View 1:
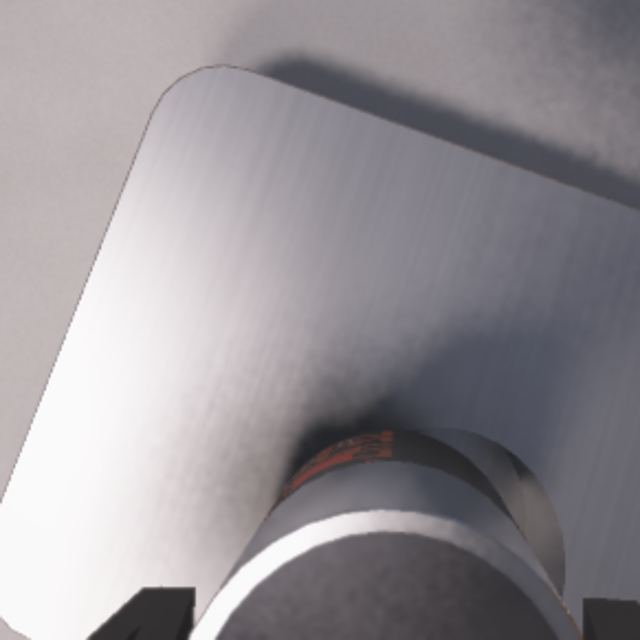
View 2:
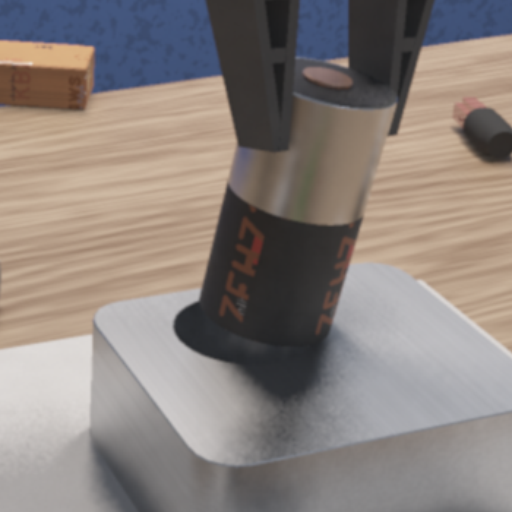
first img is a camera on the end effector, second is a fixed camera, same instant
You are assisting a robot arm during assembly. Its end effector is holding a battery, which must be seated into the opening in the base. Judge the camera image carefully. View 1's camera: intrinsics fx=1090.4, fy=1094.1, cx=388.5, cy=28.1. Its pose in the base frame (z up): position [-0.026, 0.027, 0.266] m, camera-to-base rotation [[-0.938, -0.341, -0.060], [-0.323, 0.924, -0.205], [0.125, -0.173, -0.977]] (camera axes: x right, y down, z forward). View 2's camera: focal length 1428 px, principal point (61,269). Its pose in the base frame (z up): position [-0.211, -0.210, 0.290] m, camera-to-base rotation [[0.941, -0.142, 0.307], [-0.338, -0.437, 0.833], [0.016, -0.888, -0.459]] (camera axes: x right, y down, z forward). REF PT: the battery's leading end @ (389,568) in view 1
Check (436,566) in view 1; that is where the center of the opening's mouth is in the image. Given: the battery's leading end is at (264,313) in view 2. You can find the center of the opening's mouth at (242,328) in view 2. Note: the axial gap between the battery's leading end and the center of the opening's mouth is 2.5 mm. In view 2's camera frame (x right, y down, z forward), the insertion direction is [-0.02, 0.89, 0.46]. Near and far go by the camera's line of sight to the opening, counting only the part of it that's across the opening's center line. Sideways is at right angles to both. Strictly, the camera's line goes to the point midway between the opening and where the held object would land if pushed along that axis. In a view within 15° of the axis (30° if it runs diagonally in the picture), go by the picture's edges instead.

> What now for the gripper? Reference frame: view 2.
Swing the battery's back end 9° left and 2° toward the camera, pivoting on its tip. Move the battery 4.9 mm left and 4.2 mm toward the camera. Then guide it straight in.
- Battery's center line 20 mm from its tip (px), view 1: (388,608)
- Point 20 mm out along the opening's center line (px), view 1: (466,622)
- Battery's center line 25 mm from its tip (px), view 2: (288,222)
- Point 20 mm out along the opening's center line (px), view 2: (249,256)
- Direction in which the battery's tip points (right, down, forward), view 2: [-0.17, 0.88, 0.44]
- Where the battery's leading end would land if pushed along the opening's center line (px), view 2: (263,322)
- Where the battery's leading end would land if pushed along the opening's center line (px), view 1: (387,562)
